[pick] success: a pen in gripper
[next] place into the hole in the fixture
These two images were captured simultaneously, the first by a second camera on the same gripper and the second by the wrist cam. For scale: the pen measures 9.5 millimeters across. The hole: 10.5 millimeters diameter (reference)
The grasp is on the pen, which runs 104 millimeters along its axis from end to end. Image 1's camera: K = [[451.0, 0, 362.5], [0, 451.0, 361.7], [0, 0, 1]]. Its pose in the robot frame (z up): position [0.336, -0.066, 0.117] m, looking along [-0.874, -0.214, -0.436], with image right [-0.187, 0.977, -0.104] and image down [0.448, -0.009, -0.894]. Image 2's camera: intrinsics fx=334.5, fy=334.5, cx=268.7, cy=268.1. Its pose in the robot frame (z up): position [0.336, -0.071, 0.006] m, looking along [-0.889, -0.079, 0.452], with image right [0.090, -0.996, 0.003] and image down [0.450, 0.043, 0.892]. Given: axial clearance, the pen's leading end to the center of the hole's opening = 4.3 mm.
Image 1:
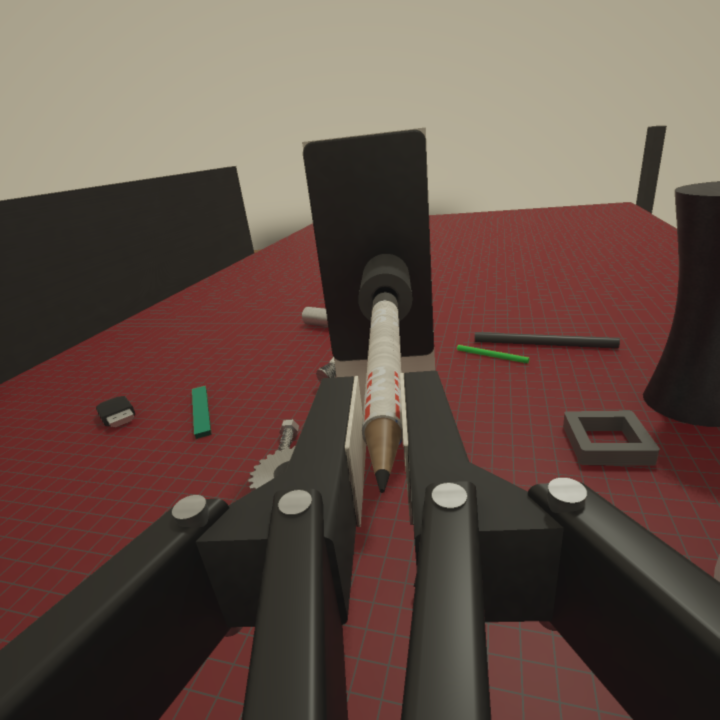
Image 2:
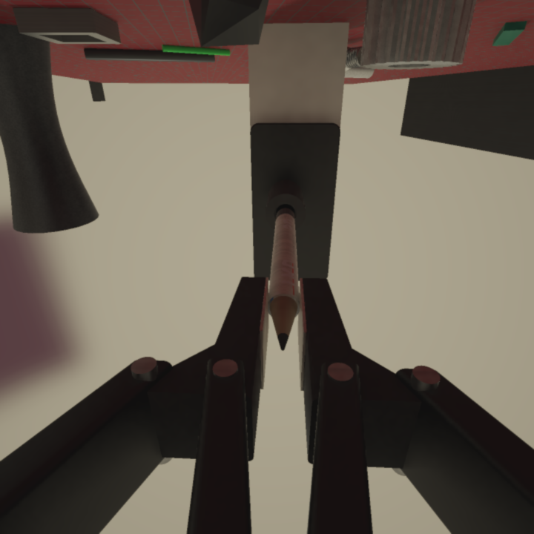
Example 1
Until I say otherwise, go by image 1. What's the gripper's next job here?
It's lined up and straight, so push it straight in.
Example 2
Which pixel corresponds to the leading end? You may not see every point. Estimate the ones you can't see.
[385, 303]
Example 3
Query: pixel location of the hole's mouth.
[385, 300]
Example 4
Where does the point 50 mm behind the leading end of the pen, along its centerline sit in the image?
[384, 360]
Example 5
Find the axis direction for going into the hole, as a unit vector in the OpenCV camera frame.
[0.05, -0.44, 0.90]
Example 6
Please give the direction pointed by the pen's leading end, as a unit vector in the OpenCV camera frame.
[0.05, -0.45, 0.89]
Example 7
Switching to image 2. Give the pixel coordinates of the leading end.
[285, 216]
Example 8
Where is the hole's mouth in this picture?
[285, 213]
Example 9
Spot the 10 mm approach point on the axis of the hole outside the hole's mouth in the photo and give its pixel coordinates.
[285, 220]
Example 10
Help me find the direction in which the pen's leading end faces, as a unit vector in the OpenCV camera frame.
[0.05, -0.45, 0.89]
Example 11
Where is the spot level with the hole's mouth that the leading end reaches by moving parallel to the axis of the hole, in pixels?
[285, 213]
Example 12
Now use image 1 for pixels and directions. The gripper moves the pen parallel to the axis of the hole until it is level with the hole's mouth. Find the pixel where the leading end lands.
[385, 300]
